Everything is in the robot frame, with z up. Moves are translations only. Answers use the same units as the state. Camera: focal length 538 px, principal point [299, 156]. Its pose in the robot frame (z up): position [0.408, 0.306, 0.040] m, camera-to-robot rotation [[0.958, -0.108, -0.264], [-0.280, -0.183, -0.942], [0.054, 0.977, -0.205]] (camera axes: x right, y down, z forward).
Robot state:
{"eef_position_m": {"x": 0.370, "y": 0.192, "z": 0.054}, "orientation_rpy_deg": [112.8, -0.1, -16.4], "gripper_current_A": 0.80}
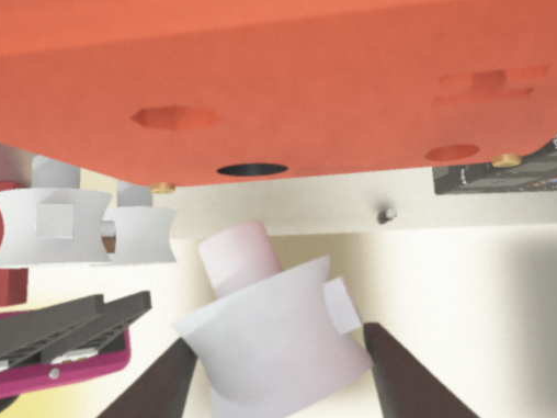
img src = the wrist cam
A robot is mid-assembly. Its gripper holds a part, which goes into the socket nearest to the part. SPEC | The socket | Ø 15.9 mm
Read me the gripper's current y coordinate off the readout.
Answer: 0.192
